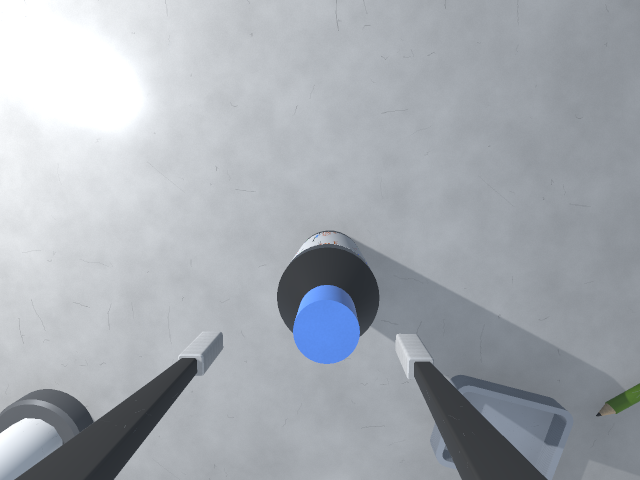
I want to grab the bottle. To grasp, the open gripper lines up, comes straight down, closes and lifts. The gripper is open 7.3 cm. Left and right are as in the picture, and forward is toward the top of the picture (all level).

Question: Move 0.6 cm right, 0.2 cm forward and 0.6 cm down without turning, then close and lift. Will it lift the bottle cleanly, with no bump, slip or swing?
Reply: Yes.

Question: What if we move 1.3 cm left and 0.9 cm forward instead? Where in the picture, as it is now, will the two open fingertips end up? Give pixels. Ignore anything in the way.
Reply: (193, 320) and (365, 322)

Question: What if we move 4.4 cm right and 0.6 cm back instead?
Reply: (325, 355) and (501, 357)
